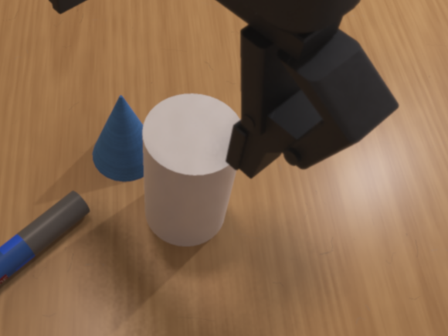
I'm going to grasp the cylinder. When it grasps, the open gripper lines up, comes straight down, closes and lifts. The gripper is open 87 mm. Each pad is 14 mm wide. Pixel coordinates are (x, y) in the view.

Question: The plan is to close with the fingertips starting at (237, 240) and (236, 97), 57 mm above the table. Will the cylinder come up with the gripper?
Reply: No.
